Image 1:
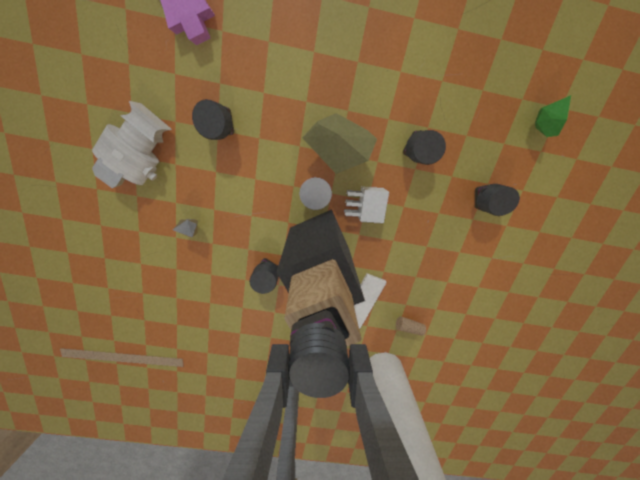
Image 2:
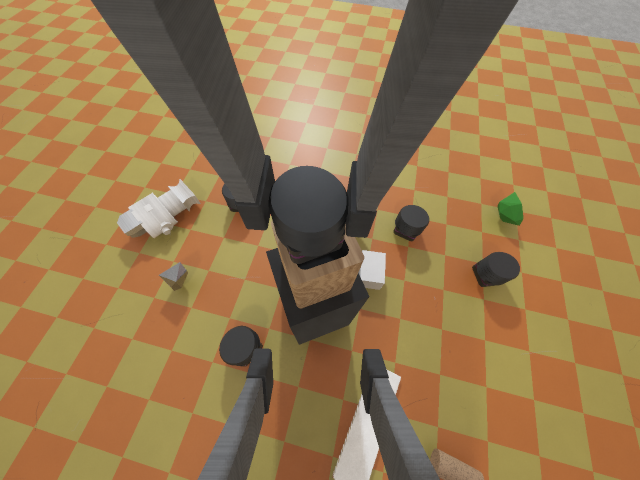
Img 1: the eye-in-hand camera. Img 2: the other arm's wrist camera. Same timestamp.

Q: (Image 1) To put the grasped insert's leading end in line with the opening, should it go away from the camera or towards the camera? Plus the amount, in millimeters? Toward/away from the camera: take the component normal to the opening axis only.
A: away, 1 mm

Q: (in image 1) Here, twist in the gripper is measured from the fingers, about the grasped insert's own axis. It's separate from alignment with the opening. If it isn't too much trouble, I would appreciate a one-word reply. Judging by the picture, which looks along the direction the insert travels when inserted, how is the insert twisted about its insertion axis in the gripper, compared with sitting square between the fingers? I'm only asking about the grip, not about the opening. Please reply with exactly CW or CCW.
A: CCW
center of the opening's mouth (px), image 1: (323, 328)
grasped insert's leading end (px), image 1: (318, 331)
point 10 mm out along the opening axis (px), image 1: (324, 339)
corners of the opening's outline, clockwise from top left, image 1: (294, 320), (335, 304), (351, 337), (313, 351)
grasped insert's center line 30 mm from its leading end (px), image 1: (319, 368)
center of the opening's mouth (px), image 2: (316, 239)
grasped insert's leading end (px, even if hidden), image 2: (309, 234)
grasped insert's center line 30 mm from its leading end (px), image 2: (308, 203)
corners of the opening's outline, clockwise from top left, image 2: (282, 225), (331, 210), (351, 254), (299, 272)
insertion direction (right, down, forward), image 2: [-0.01, 0.44, 0.90]
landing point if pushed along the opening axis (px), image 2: (309, 238)
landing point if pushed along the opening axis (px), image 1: (318, 327)

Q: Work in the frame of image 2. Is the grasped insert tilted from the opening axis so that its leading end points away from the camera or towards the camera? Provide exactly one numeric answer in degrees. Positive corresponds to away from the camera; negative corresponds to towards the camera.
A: 0.8
